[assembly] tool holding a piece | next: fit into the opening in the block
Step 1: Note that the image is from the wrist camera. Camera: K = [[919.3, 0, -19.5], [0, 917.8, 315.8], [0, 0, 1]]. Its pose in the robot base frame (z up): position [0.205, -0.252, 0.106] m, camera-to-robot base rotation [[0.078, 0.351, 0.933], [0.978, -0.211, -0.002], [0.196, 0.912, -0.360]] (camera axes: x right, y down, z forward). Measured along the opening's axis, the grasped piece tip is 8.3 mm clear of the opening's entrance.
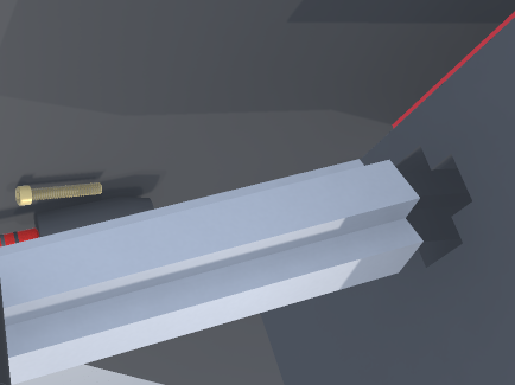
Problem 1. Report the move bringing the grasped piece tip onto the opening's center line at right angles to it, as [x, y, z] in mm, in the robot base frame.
[0.1, 0.0, -0.9]

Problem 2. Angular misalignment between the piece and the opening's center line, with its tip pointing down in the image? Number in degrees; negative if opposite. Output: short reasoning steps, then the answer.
Tip at [382, 214]
50 mm back along its center line: [98, 290]
If it were straight, that would be at [92, 234]
The difference has a component of 56.1 px down in the image
At about 7.0 px/mm, that's 56.1 / 7.0 = 8.0 mm
Its rear end leans asin(8.0 / 50) = 9° that way, so its tip points up in the image
So: -9

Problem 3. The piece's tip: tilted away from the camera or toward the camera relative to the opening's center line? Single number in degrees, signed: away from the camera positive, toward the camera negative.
0

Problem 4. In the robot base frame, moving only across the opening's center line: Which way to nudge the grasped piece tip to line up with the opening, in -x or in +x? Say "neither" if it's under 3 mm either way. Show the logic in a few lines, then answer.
Move down in the image ≈ -0.8 mm, along [0.43, -0.14, 0.89]
Move away from the camera ≈ 0.5 mm, along [0.85, -0.28, -0.46]
x: -0.8 × 0.43 + 0.5 × 0.85 = 0.1 mm
So: neither

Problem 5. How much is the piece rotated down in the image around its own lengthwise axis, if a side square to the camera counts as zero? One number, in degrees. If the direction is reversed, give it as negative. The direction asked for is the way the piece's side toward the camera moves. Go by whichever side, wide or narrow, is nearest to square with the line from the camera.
-30

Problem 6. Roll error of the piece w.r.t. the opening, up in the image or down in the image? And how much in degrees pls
up, 11°

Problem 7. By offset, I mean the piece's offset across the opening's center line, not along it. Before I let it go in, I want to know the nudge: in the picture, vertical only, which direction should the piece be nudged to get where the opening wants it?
Up

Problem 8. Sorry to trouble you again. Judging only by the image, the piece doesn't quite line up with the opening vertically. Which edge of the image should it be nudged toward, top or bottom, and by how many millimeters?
Top, 0.8 mm

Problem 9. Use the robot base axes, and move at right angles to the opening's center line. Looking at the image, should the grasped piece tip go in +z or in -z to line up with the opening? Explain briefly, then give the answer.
Move down in the image ≈ -0.8 mm, along [0.43, -0.14, 0.89]
Move away from the camera ≈ 0.5 mm, along [0.85, -0.28, -0.46]
z: -0.8 × 0.89 + 0.5 × -0.46 = -0.9 mm
So: -z

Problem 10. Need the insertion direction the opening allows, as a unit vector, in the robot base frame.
[0.31, 0.95, 0.00]

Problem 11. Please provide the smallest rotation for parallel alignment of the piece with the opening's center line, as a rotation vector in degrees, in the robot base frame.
[8, -3, -5]

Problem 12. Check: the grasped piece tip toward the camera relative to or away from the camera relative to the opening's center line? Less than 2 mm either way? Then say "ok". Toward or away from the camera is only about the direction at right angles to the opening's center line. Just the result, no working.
ok

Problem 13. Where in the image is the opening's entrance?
[423, 206]

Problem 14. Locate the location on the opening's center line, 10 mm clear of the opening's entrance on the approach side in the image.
[371, 210]

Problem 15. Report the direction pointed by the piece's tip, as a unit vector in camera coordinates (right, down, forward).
[0.93, -0.25, 0.27]

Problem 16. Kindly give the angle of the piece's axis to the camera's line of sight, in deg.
50°

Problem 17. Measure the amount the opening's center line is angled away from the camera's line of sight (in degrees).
47°

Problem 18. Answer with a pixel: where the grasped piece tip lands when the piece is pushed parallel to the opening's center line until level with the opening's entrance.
[425, 211]
